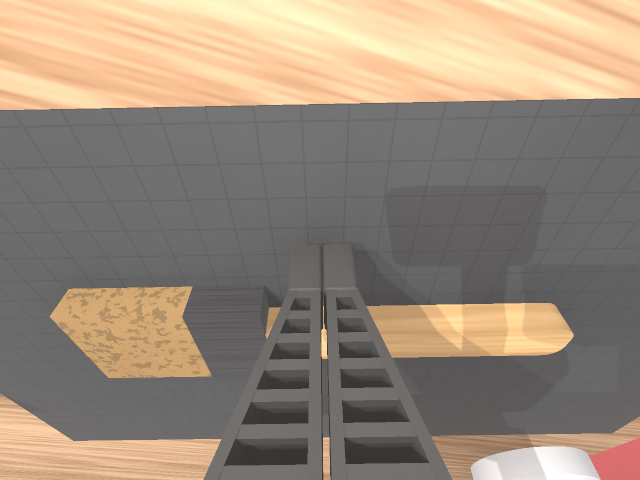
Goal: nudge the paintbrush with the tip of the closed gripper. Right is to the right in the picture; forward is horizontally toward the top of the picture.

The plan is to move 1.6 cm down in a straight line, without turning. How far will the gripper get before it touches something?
About 0.9 cm
